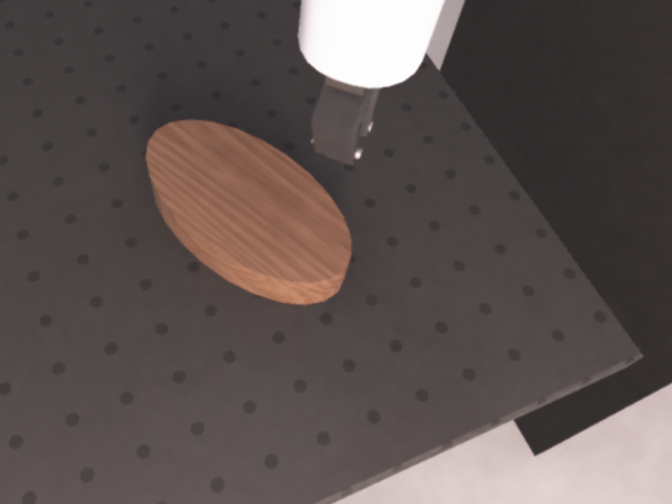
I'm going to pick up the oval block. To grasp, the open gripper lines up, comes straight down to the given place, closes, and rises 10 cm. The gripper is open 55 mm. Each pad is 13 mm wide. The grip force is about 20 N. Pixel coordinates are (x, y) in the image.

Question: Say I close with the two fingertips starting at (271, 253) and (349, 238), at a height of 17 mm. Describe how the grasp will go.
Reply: A finger hits the oval block on the way in.
